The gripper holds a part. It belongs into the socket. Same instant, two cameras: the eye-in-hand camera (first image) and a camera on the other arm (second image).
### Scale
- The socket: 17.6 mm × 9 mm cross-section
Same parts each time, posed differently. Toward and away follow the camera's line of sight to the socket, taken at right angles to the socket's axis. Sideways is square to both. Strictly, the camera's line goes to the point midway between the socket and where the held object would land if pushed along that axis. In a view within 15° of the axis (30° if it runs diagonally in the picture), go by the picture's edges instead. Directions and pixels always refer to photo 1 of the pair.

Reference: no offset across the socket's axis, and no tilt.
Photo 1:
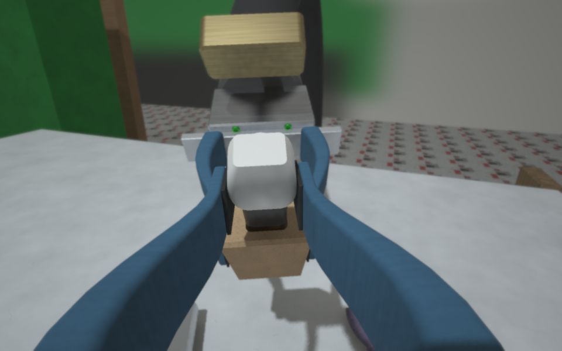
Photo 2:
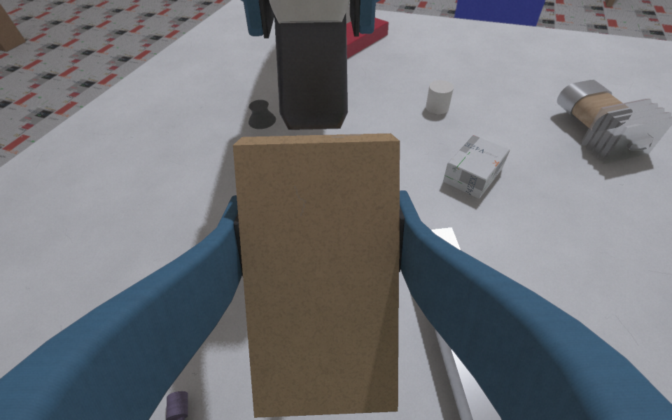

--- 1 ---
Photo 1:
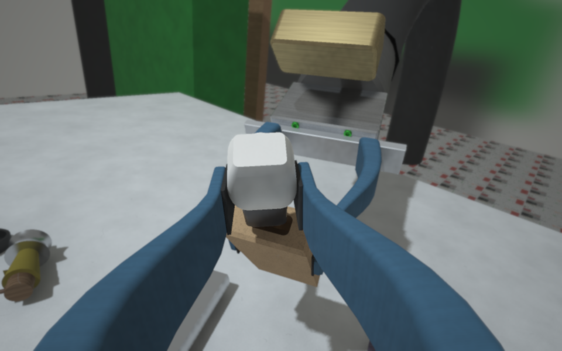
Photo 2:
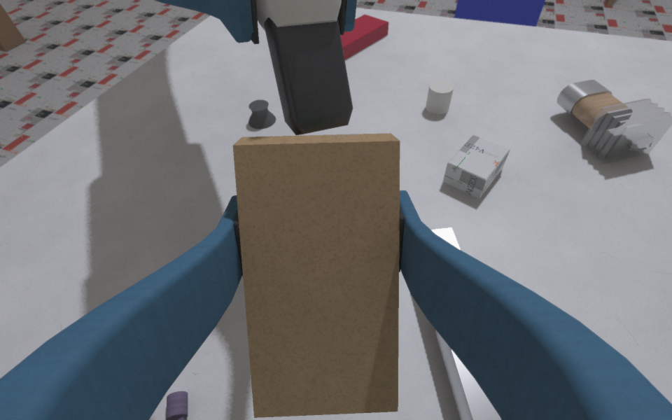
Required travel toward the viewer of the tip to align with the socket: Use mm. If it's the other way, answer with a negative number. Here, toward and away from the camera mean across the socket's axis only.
1.3
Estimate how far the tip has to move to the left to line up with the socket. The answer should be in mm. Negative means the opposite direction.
-1.3
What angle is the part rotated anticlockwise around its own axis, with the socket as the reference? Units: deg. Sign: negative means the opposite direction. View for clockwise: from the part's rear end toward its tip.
22
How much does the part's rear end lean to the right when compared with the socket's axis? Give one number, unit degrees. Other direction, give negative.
8
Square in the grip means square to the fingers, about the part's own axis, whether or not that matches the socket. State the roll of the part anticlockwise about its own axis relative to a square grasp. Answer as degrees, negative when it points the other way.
0
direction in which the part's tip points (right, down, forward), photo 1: [-0.01, 0.48, 0.88]

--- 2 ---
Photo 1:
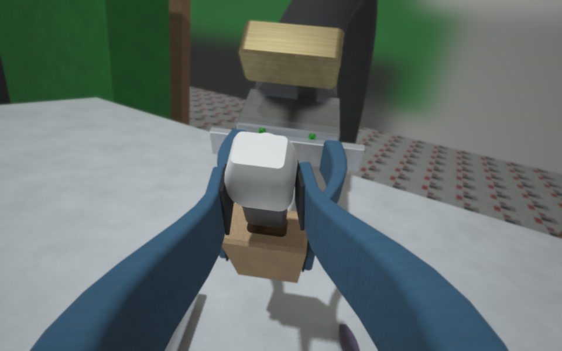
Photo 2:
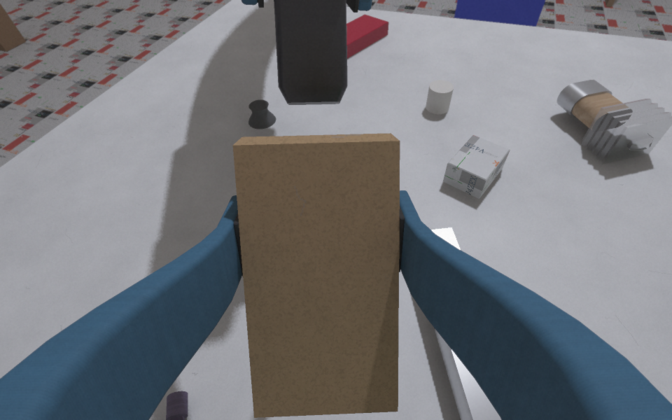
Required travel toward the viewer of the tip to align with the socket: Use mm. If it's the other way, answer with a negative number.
-0.1
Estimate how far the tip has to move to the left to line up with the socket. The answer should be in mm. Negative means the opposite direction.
-0.1
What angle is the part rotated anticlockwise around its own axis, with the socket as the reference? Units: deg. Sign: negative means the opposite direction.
0
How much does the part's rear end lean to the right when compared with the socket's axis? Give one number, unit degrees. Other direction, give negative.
0
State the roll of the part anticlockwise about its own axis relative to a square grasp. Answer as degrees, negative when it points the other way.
-12
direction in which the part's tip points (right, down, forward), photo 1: [0.00, 0.48, 0.88]
